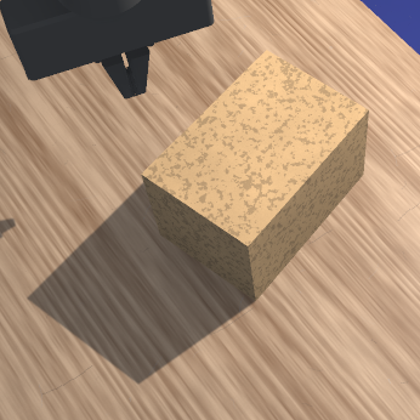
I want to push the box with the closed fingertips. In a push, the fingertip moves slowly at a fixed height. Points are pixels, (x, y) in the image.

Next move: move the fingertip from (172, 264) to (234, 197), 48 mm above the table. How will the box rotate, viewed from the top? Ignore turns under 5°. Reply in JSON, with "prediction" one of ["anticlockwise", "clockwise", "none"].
{"prediction": "none"}
